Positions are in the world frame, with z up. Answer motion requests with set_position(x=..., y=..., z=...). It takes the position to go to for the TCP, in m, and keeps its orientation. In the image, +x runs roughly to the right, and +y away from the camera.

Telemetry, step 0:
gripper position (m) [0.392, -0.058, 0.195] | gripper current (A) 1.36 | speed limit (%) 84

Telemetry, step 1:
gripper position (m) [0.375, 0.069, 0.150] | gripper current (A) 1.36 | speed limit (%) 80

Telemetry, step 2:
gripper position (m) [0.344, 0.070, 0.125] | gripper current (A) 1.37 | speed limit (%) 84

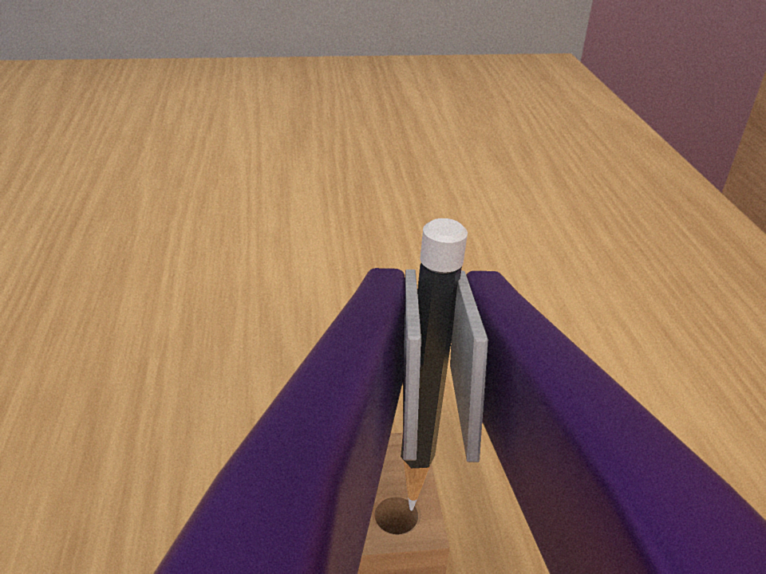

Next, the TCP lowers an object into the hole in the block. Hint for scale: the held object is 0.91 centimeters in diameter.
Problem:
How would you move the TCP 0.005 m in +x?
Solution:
set_position(x=0.349, y=0.070, z=0.125)
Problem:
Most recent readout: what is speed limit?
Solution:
84%
